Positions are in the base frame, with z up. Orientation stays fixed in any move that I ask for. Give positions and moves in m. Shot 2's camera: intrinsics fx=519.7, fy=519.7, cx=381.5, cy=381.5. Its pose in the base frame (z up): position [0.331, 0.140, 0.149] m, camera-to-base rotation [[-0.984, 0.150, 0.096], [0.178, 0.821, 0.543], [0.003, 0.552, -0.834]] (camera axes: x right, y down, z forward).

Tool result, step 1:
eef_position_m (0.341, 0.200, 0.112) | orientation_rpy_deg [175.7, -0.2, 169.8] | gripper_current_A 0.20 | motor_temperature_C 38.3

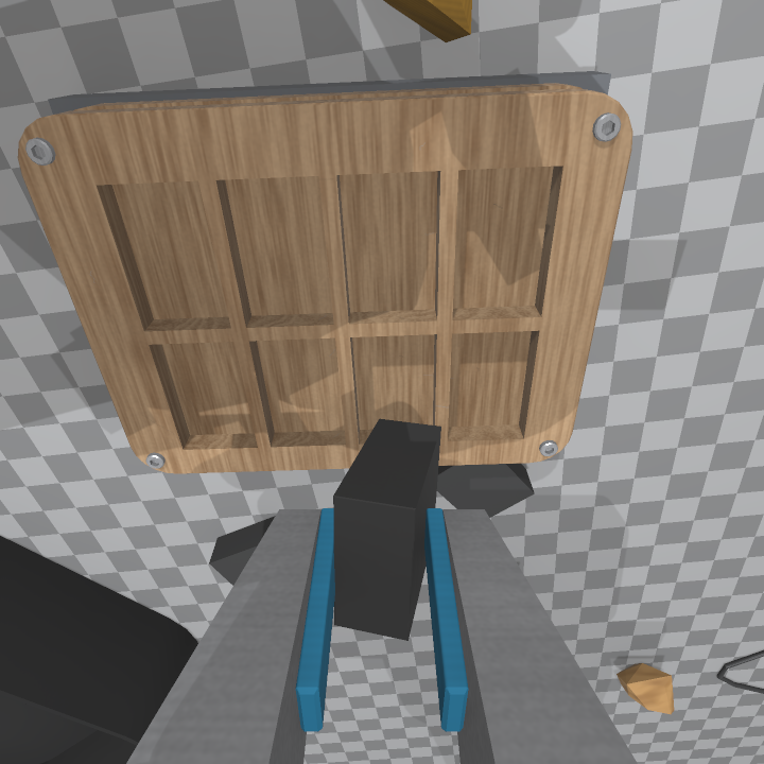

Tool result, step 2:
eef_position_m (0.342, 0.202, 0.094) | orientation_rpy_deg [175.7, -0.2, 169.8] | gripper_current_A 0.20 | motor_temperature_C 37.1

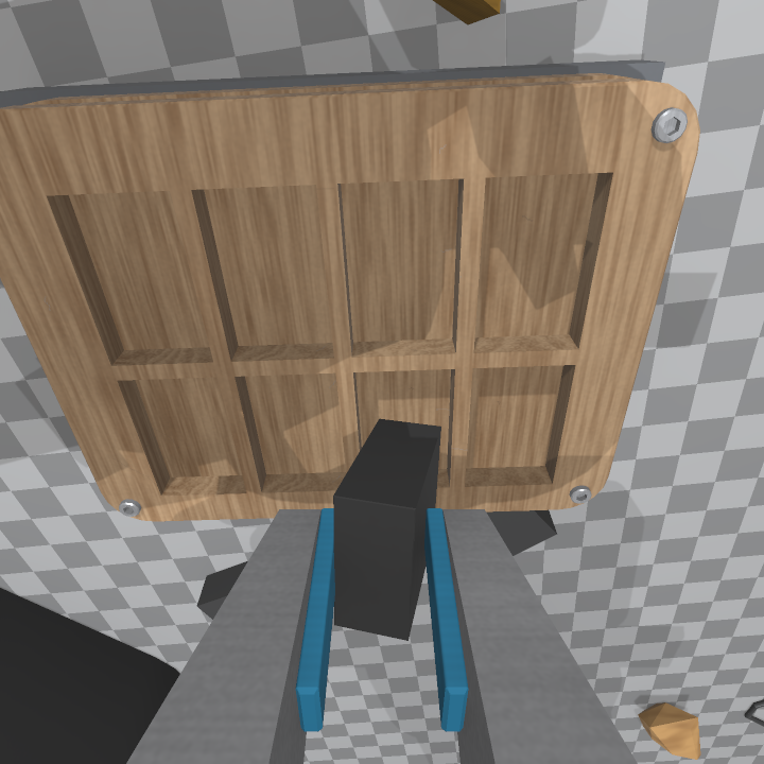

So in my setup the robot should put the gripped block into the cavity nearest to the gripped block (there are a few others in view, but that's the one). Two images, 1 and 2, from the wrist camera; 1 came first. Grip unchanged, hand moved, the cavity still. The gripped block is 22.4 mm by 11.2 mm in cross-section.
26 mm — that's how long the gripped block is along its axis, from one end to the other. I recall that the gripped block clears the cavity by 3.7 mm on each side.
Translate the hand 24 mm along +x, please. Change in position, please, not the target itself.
(0.024, 0.000, 0.000)
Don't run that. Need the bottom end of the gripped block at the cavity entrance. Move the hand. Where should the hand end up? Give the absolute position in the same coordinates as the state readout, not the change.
(0.342, 0.200, 0.084)
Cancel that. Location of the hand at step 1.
(0.341, 0.200, 0.112)
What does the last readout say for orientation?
[175.7, -0.2, 169.8]
